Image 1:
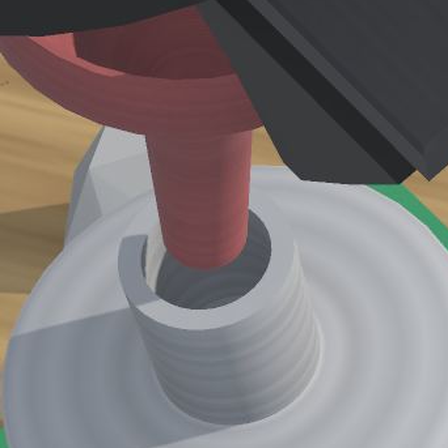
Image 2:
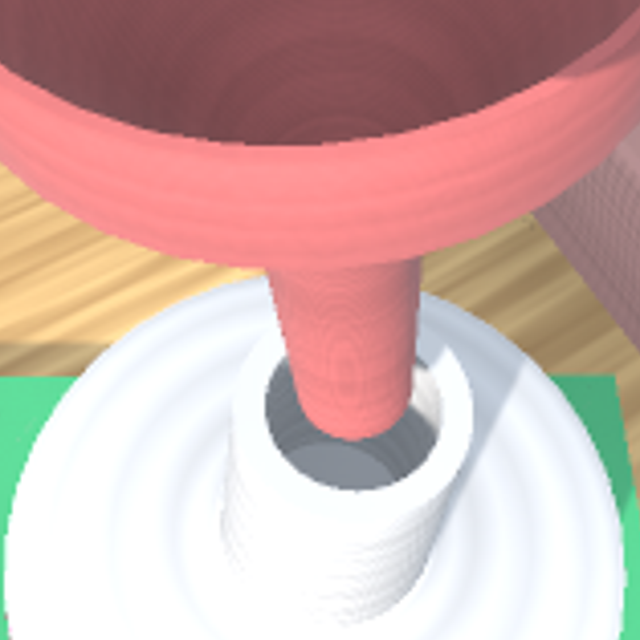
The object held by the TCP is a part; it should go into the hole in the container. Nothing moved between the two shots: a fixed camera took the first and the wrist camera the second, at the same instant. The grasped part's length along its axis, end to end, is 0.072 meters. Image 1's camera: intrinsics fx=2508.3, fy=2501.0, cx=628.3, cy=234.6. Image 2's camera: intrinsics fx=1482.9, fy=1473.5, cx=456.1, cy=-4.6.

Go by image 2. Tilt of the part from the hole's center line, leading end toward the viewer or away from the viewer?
Away
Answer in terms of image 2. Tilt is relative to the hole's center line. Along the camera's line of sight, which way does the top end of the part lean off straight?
Toward the camera
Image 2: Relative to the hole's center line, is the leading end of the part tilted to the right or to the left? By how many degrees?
Right, 8°
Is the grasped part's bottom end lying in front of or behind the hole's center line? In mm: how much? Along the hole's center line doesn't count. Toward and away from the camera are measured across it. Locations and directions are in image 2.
In front, 0.6 mm
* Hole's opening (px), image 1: [206, 253]
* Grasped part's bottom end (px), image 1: [204, 232]
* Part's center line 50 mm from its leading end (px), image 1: [191, 15]
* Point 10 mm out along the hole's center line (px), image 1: [192, 211]
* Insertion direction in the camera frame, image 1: [0.03, 0.54, 0.84]
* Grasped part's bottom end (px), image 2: [355, 383]
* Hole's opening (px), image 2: [354, 406]
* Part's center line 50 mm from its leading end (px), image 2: [327, 54]
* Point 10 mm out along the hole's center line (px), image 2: [367, 352]
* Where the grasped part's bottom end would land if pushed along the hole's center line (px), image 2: [348, 410]
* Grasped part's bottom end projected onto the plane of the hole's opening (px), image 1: [211, 254]
